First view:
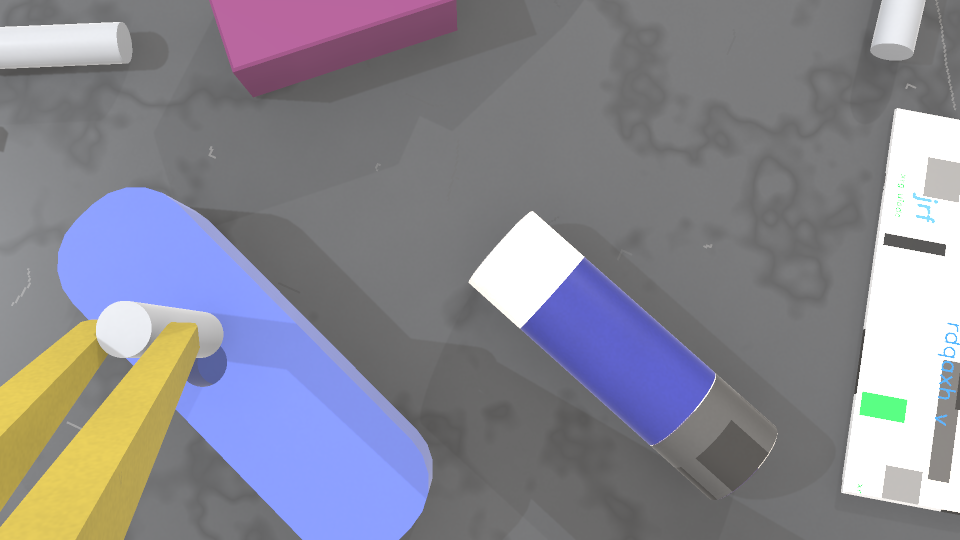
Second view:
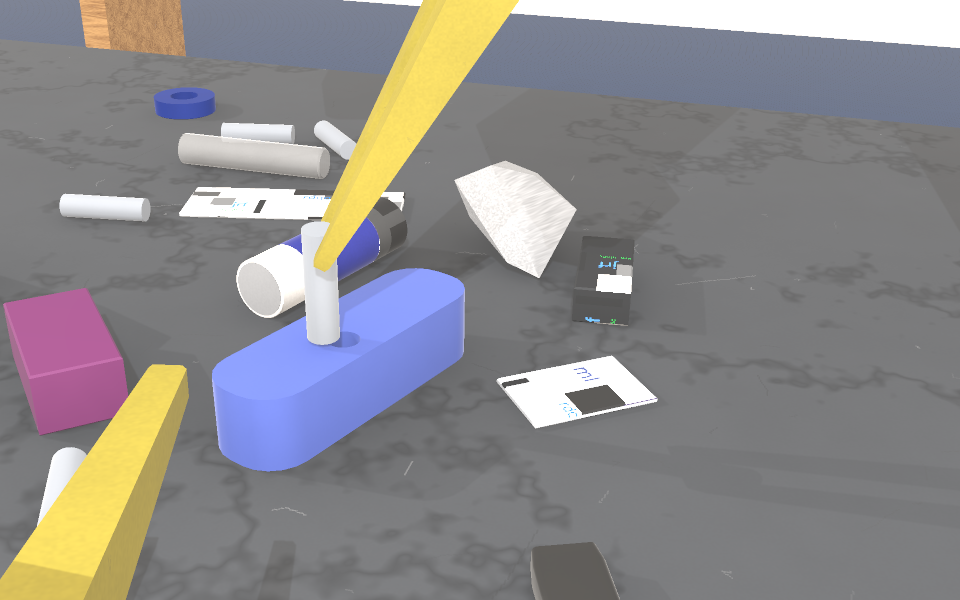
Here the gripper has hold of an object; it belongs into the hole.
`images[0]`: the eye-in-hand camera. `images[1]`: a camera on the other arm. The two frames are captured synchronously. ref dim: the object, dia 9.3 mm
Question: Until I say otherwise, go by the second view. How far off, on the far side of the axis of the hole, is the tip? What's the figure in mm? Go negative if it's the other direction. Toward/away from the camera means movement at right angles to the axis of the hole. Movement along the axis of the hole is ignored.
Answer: -0.3

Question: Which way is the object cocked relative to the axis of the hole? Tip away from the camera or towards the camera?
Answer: Away

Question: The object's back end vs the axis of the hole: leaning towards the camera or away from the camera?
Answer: Towards

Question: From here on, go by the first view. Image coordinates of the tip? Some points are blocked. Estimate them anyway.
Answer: [200, 334]

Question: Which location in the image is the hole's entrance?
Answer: [203, 363]

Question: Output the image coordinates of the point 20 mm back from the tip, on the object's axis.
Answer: [159, 331]

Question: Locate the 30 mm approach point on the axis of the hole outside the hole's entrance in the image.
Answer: [149, 364]

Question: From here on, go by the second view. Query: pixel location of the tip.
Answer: [323, 336]

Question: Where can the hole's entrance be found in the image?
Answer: [343, 339]

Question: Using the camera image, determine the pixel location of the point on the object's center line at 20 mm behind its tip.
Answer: [320, 274]

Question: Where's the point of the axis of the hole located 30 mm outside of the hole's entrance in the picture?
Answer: [339, 242]

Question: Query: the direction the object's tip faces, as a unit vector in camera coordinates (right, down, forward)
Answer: [-0.03, 0.86, 0.50]

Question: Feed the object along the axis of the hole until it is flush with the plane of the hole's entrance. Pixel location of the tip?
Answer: [323, 341]

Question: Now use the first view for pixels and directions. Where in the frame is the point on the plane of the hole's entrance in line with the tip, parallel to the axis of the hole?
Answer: [203, 335]
